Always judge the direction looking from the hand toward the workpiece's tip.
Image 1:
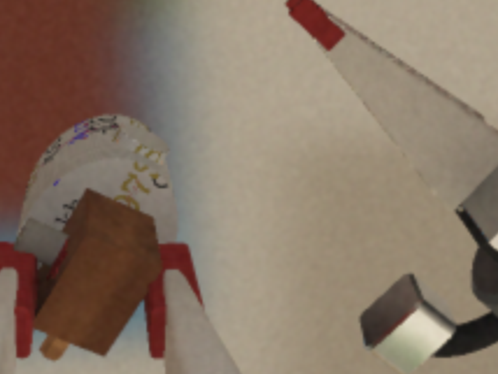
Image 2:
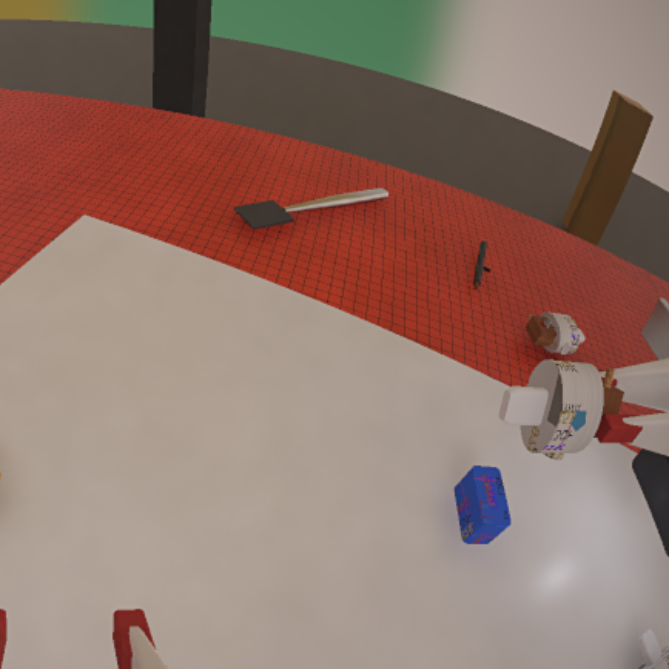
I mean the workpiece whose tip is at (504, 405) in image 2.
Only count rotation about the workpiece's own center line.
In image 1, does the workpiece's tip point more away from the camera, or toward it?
Away
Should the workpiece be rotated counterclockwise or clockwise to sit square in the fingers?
Counterclockwise
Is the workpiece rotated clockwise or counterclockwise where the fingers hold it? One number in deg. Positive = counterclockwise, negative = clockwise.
-27
